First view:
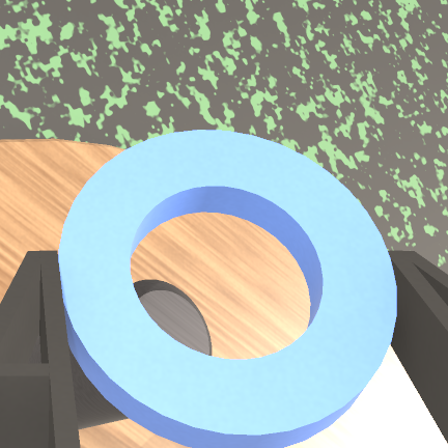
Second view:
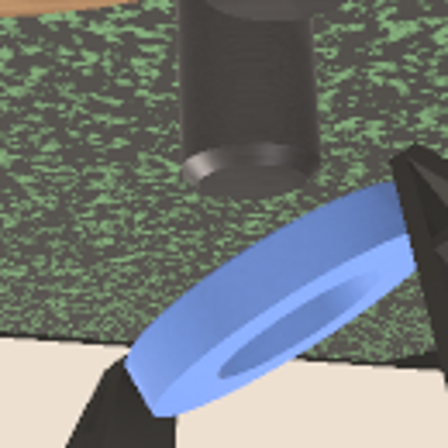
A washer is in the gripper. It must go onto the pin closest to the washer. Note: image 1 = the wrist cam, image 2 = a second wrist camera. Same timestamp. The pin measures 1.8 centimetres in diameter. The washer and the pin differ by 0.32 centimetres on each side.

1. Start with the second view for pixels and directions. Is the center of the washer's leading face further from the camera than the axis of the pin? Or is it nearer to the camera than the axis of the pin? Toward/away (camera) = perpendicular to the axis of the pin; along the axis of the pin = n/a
further
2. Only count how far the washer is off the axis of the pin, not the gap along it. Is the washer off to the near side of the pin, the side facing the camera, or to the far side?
far
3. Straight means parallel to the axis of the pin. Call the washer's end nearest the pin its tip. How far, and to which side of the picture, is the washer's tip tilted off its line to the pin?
29° to the left
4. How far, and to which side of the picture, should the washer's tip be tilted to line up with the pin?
29° to the right
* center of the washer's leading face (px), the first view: [217, 292]
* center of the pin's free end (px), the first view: [168, 340]
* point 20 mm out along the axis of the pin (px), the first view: [260, 311]
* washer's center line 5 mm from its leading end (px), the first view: [223, 275]
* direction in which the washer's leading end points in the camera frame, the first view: [0.00, 0.61, 0.79]
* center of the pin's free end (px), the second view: [252, 182]
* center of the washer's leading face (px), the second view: [271, 279]
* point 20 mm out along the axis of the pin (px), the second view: [259, 339]
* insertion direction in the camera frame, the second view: [-0.04, -0.95, 0.29]
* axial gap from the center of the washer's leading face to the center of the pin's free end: 11.7 mm
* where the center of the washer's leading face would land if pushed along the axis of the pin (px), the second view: [266, 191]
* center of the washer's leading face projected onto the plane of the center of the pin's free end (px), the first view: [166, 310]
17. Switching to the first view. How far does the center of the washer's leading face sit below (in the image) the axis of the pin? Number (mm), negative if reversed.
-3.9
